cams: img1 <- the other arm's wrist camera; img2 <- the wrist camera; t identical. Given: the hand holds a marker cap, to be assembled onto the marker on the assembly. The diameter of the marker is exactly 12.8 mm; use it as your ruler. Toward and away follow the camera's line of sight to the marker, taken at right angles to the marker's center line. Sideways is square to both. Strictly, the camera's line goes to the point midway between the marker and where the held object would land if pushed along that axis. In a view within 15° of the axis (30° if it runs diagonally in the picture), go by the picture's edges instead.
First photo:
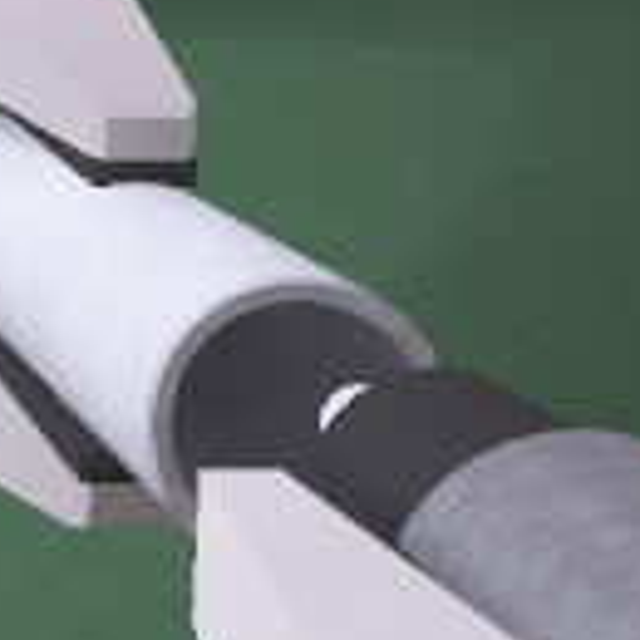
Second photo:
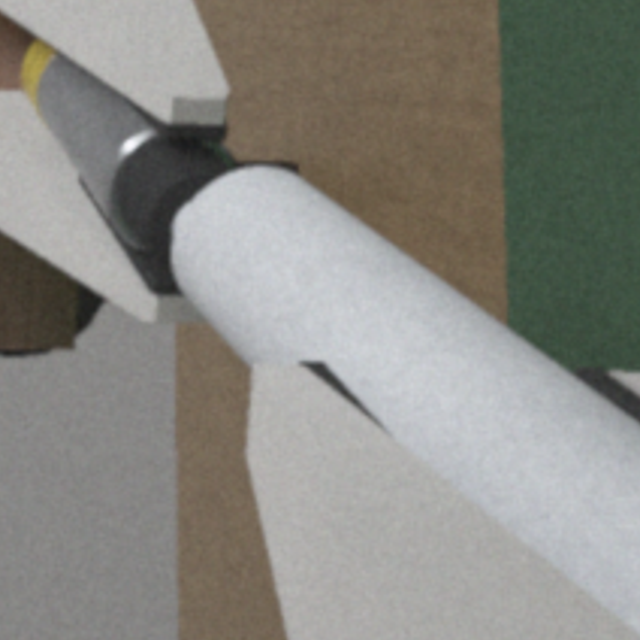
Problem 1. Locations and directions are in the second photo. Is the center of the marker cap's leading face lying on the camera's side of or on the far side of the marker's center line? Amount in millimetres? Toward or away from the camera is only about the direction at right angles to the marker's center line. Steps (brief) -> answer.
The second photo: leading end at (249, 243), marker at (227, 255)
The first photo: leading end at (301, 429), marker at (358, 420)
Let g be the gap along the axis, d the offset away from the second photo's camera, and s the offset to the right in the second photo
s ≈ 2.3 mm
In the second photo it looks 0.4 mm out along the axis: 0.51 g + 0.86 d - 0.02 s = 0.4
In the first photo it looks 1.5 mm out along the axis: 0.58 g - 0.81 d + 0.02 s = 1.5
Solving: g = 1.8 mm, d = -0.5 mm
Answer: camera's side, 0.5 mm

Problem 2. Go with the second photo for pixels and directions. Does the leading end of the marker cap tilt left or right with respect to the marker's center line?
left

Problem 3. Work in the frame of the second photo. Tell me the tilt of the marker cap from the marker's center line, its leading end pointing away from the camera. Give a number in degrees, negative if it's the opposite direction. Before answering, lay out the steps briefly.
Leading end at (249, 243)
30 mm back along its center line: (466, 438)
If it were straight, that would be at (414, 423)
The difference has a component of 46.7 px away from the camera
At about 13.2 px/mm, that's 46.7 / 13.2 = 3.5 mm
Its tail end leans asin(3.5 / 30) = 7° that way, so its leading end points towards the camera
Answer: -7

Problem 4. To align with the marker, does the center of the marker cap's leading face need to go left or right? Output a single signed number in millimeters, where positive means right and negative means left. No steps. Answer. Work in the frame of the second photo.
-2.3
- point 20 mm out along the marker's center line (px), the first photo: (194, 272)
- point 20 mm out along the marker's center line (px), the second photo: (318, 361)
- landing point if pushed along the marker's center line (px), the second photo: (242, 236)
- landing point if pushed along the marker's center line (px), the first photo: (318, 445)

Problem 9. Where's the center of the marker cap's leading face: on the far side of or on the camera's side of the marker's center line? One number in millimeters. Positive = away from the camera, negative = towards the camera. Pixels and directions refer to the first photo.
-0.6
